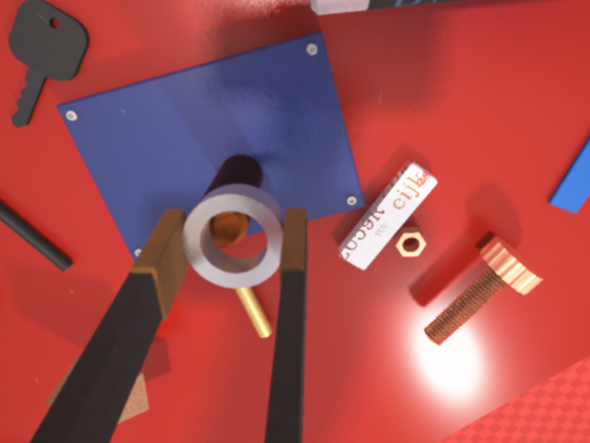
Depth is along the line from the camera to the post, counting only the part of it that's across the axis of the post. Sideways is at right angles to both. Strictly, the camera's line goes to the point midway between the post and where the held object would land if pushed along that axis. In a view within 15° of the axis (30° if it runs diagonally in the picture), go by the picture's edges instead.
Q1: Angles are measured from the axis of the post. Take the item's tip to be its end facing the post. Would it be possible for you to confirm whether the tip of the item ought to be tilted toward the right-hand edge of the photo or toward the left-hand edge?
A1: It ought to be tilted toward the left-hand edge.

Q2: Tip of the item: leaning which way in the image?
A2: Right

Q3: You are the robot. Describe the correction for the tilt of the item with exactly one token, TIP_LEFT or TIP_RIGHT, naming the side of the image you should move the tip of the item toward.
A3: TIP_LEFT

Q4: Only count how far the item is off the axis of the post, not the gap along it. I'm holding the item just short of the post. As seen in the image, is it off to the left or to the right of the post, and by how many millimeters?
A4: To the right, 7.1 mm

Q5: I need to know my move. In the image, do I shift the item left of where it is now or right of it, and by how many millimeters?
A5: Left of it, 7.1 mm

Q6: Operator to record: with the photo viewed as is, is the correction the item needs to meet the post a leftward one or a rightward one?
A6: Leftward

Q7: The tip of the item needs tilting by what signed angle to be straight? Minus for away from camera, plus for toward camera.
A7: +4°

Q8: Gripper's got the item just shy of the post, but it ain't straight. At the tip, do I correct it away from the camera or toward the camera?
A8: Toward

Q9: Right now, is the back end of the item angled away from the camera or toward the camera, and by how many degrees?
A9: Toward the camera, 4 degrees

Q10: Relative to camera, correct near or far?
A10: Far

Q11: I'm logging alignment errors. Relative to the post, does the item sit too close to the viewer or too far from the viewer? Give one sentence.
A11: It sits too close to the viewer.

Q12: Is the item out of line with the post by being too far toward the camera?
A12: Yes
